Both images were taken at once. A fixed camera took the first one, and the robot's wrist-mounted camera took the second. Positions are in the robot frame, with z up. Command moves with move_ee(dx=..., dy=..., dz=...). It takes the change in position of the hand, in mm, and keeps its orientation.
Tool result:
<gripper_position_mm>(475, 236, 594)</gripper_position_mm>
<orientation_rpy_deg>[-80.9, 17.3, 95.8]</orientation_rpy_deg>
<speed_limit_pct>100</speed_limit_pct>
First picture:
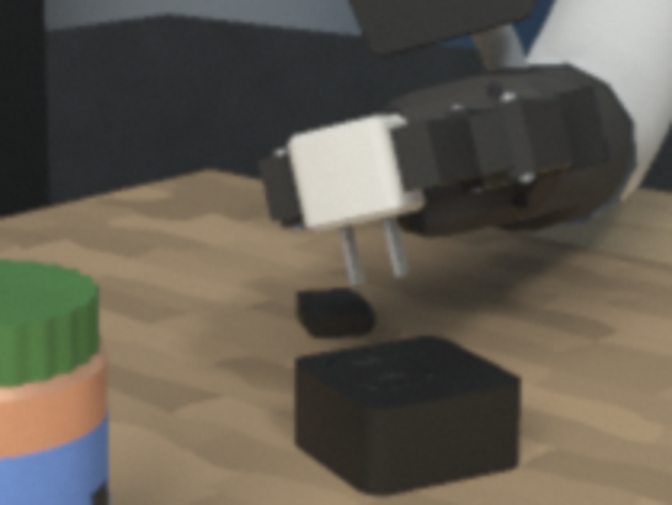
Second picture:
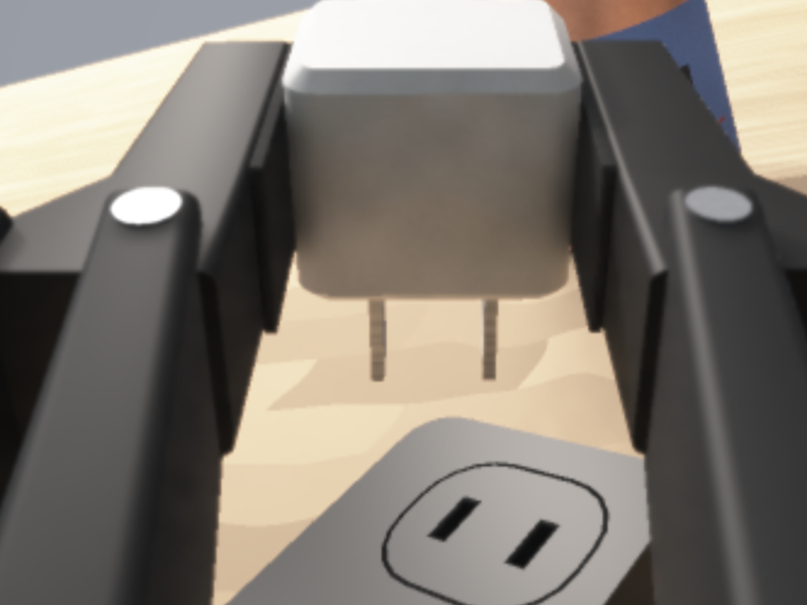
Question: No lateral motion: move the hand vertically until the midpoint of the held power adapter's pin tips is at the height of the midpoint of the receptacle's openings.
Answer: move_ee(dx=0, dy=0, dz=-24)
